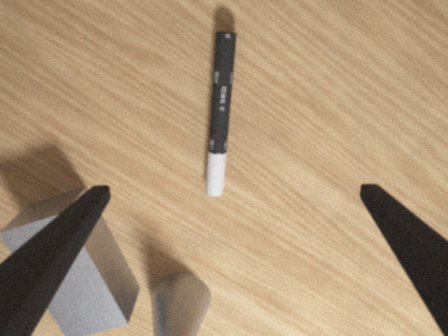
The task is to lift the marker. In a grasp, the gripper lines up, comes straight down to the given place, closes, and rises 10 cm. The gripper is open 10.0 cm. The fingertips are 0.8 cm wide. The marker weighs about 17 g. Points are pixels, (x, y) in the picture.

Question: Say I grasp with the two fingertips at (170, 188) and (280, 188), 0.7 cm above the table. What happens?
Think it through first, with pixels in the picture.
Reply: Way in: clear.
The fingers overlap it by 0.9 cm from their tips.
Width at the pads: 1.5 cm
Once gripped, the pads press on it head-on.
Weight: about 17 g
Center of mass: (219, 118), 6.7 cm horizontally from the middle of where it's gripped
The pads can hold that.
Answer: It's held firmly, and lifts cleanly.
